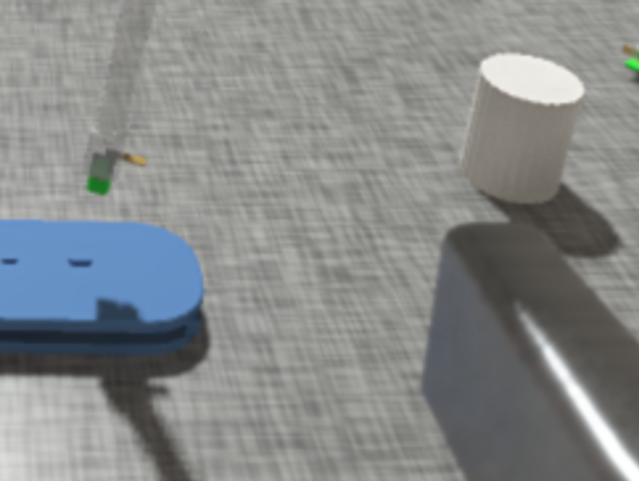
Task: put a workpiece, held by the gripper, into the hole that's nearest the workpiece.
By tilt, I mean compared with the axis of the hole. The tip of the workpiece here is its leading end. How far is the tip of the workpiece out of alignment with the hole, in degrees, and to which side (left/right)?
6 degrees, left
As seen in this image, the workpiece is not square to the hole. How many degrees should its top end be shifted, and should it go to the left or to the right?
6 degrees, to the left
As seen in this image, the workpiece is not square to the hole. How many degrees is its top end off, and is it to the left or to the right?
6 degrees, to the right
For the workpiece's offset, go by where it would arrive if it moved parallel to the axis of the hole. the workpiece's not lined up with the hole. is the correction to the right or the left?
to the left
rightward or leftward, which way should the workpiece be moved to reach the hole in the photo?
leftward
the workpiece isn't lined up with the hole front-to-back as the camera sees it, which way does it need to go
forward, toward the camera
